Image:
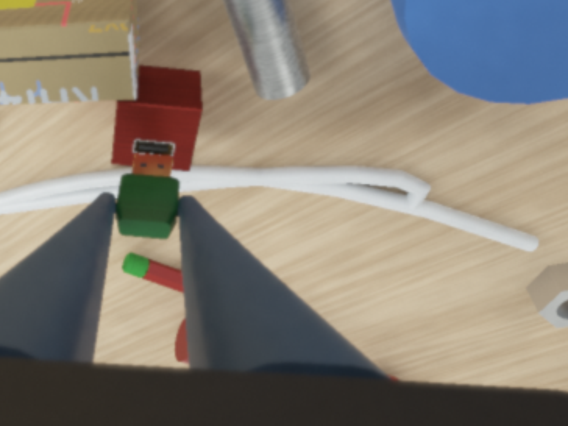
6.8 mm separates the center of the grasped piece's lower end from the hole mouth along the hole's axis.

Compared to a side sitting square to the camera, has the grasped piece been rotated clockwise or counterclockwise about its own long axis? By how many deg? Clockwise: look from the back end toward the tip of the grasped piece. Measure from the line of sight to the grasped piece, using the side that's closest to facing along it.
3.9° counterclockwise

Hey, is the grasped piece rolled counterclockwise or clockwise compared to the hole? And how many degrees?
4.7° counterclockwise

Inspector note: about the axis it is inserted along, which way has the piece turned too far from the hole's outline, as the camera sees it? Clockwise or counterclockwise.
counterclockwise

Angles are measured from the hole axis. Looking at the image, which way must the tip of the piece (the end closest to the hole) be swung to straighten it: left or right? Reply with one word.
left

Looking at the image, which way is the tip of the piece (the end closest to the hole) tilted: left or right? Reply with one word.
right

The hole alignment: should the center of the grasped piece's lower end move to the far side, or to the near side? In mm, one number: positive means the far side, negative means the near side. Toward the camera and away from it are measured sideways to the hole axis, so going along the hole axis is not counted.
1.0

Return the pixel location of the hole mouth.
[153, 148]

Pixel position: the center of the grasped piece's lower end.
[153, 159]

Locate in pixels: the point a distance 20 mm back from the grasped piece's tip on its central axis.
[147, 202]

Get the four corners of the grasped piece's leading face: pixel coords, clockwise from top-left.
[134, 152], [172, 155], [172, 166], [134, 163]

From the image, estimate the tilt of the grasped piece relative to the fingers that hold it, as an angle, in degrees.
25.2

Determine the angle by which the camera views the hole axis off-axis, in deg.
39.0

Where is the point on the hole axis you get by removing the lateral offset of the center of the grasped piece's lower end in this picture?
[153, 161]

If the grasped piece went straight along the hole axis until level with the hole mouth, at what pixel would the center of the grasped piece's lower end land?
[153, 145]
